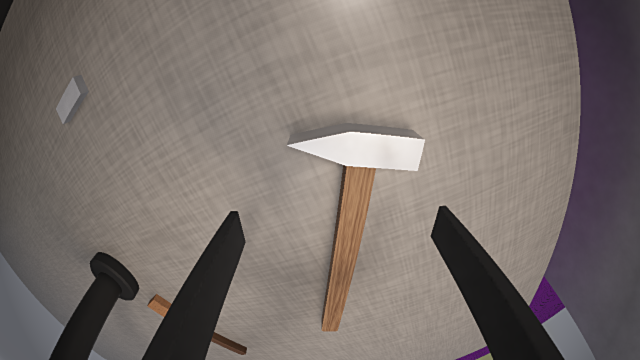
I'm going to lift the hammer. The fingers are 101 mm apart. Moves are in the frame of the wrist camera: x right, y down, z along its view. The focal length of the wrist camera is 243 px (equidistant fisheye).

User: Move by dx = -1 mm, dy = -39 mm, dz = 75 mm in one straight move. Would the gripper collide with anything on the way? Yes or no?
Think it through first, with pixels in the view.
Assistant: Path of the gripper's tip: (341, 227) to (332, 160)
Height above the table: 74 mm to -10 mm
After 52 mm, a finger hits the hammer at (413, 164).
Answer: Yes
